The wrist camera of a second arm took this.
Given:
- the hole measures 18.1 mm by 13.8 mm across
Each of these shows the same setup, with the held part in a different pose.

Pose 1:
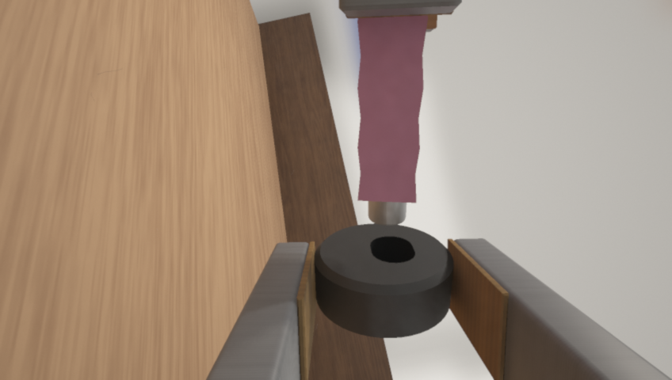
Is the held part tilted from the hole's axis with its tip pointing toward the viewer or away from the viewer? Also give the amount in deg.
away, 2°
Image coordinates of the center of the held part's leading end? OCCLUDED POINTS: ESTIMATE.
x=387, y=214

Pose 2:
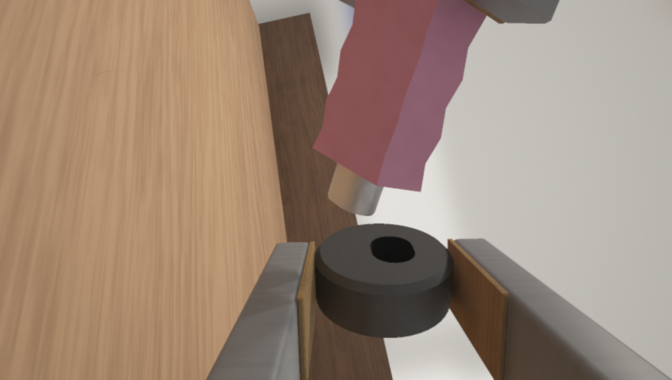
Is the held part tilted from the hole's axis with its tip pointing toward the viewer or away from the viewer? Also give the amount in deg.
toward, 6°
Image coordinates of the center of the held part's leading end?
x=350, y=204

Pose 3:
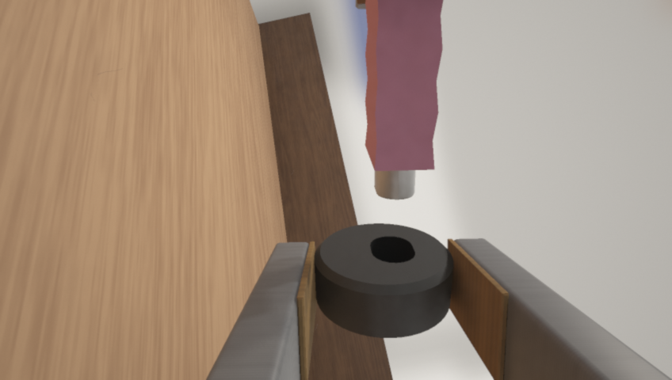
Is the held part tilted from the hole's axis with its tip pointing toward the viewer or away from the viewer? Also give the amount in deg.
0°
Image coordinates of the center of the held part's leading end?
x=393, y=191

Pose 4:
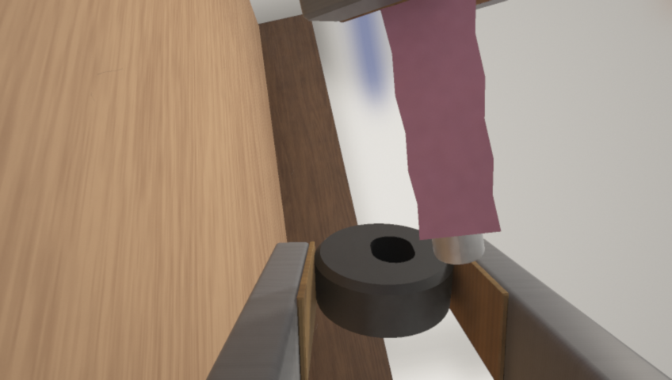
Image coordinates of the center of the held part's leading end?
x=458, y=248

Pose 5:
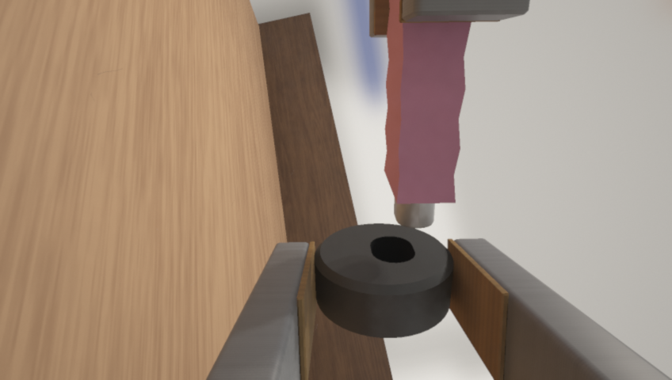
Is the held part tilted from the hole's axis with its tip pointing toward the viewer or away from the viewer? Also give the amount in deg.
0°
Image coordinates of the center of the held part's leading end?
x=413, y=218
